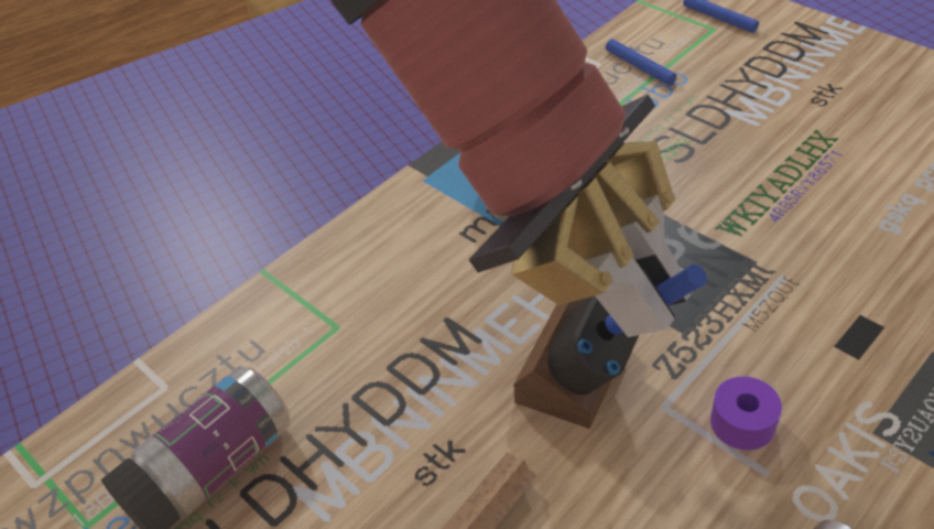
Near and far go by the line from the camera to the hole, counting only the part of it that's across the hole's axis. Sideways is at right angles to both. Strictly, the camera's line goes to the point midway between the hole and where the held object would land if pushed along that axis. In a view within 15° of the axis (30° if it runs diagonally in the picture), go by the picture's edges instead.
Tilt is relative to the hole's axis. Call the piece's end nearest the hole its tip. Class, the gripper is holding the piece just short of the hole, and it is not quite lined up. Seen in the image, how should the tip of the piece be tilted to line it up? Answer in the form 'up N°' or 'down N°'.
down 2°
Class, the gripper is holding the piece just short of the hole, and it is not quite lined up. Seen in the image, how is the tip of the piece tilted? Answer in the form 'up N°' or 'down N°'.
up 2°
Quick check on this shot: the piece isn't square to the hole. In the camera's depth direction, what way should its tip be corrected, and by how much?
Toward the camera, 2°
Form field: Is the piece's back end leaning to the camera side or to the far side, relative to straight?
The back end leans 2° to the camera side.
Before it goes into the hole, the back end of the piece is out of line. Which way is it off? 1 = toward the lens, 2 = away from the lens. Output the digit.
1
